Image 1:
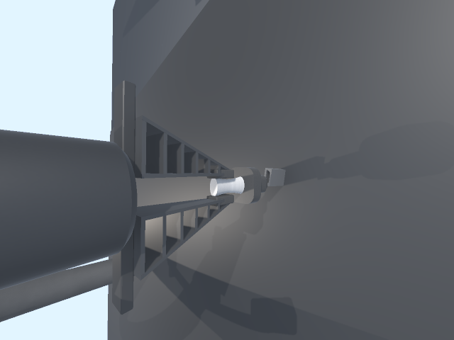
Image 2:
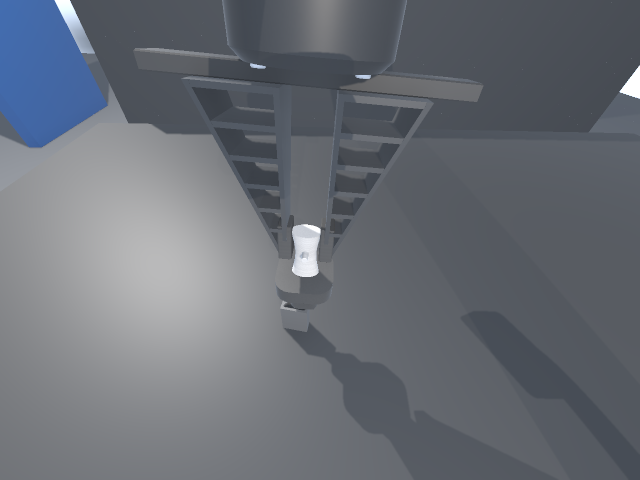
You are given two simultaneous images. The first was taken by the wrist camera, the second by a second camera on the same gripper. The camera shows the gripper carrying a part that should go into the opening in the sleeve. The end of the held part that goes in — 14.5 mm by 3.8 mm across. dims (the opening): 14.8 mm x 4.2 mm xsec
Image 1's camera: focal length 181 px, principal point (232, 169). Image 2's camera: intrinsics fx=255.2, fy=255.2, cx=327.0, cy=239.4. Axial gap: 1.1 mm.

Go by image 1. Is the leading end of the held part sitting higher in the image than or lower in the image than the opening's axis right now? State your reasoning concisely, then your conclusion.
Tip at (265, 183), opening at (267, 177)
Gap along the axis ≈ 1.1 mm
Pushed straight in, it lands at (266, 183)
Its miss has a component of 6.2 px down in the image
Scale that way ≈ 0.9 px/mm
Offset = 6.2 / 0.9 = 6.9 mm
Final answer: lower
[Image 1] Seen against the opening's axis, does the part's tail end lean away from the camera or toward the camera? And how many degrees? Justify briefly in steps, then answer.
If it were straight, the part would be seen about 36° from end-on
It's seen about 36° from end-on
Its tail end leans 36 - 36 = 0°
Final answer: 0°
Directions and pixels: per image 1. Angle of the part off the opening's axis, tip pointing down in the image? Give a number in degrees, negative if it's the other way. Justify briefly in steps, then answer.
Tip at (265, 183)
50 mm back along its center line: (233, 185)
If it were straight, that would be at (233, 184)
The difference has a component of 1.3 px down in the image
At about 1.1 px/mm, that's 1.3 / 1.1 = 1.2 mm
Its tail end leans asin(1.2 / 50) = 1° that way, so its tip points up in the image
Final answer: -1
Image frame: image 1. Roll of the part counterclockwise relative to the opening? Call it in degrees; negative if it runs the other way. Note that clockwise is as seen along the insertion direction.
+8
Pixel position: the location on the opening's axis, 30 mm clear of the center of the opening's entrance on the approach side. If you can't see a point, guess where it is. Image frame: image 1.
(249, 176)
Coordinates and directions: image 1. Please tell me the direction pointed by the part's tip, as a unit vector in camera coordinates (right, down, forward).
[0.72, 0.01, 0.69]
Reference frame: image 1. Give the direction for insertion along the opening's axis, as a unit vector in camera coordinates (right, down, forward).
[0.72, 0.03, 0.69]
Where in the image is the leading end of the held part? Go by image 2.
(304, 306)
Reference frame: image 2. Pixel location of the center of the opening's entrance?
(294, 305)
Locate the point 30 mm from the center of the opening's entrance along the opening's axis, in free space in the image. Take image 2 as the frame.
(293, 280)
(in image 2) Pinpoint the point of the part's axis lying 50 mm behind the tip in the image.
(305, 260)
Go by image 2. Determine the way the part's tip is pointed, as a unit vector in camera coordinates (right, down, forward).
[-0.08, 0.72, 0.69]
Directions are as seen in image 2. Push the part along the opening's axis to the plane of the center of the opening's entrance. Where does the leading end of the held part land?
(304, 307)
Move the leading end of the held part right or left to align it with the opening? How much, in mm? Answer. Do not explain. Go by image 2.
left, 6.7 mm
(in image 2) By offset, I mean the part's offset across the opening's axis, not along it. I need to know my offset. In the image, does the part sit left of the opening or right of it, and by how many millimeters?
Right of it, 6.7 mm
